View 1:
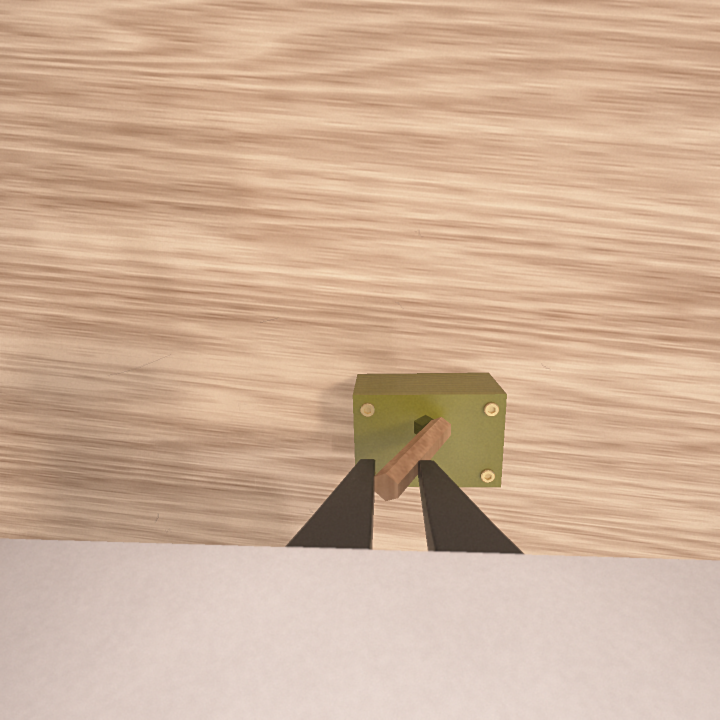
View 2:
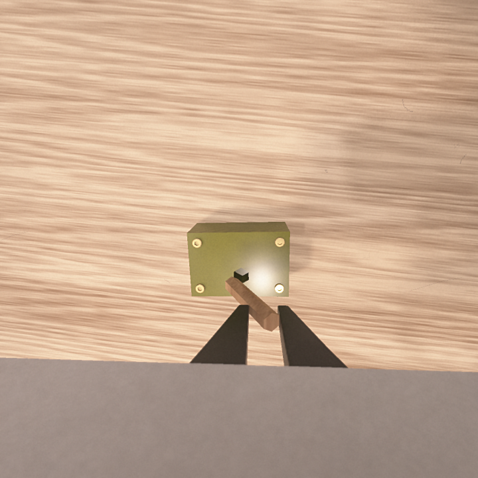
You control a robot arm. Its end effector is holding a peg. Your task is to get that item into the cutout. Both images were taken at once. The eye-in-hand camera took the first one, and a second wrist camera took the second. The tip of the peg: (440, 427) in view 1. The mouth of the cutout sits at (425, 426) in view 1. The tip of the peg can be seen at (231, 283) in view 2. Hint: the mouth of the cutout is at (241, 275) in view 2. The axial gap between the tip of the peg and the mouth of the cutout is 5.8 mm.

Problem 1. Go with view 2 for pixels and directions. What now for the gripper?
Tilt the peg's tail end 26 degrees to the left and 6 degrees away from the viewer, pivoting on its tip. Move the peg 4.5 mm to the right and 3.1 mm toward the viewer. Then slide it straight in.
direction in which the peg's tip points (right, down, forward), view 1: [0.50, -0.24, 0.83]
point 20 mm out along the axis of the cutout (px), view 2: (239, 291)
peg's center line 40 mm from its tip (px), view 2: (267, 318)
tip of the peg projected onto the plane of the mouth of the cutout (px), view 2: (232, 279)
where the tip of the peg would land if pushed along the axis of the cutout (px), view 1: (438, 421)
